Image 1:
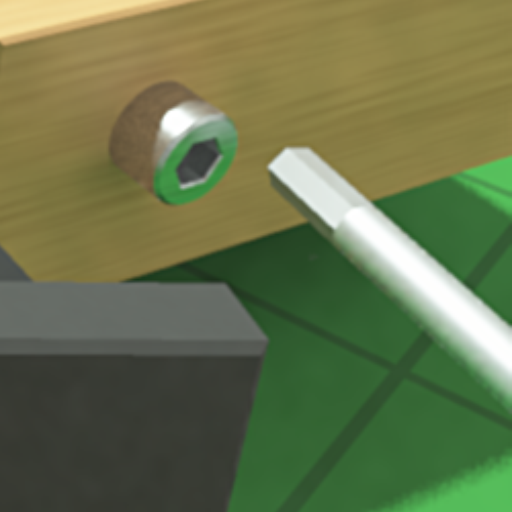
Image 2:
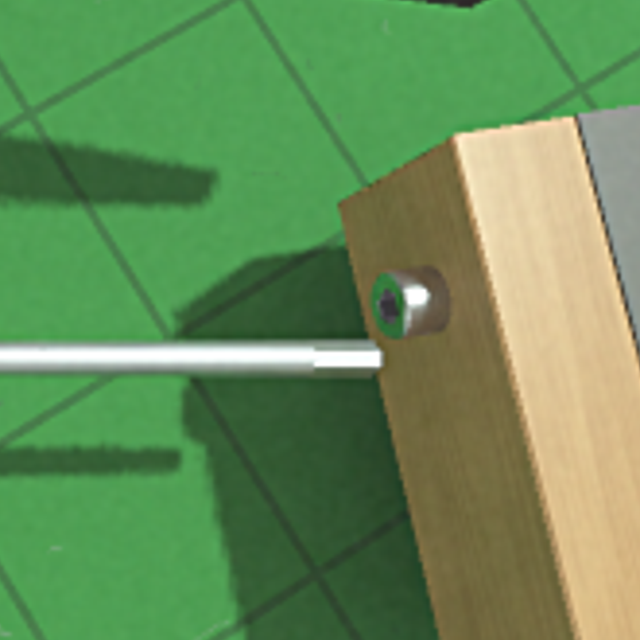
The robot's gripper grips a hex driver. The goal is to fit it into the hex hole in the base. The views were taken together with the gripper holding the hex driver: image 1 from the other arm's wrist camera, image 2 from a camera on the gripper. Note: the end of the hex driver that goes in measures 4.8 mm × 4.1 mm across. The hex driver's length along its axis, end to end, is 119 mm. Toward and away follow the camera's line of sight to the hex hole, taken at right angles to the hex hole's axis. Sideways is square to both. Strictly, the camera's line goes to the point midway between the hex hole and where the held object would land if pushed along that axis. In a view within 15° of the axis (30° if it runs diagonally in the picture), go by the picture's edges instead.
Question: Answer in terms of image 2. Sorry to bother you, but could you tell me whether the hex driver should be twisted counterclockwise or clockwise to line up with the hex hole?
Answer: Counterclockwise
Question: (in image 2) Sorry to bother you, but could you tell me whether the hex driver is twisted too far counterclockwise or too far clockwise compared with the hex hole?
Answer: Clockwise
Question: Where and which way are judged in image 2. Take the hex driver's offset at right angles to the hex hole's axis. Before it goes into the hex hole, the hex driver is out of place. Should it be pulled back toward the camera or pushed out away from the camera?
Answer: Pushed out
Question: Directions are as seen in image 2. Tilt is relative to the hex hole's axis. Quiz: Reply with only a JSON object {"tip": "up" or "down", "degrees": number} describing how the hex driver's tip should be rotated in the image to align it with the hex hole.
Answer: {"tip": "up", "degrees": 9}
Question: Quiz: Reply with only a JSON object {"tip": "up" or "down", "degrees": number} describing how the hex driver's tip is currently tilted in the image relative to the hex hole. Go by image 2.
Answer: {"tip": "down", "degrees": 9}
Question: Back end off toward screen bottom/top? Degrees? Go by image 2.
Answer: Toward screen top, 9°
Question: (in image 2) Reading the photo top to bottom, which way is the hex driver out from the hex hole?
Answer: Toward the bottom
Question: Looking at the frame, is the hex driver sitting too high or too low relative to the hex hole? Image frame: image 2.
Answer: Too low
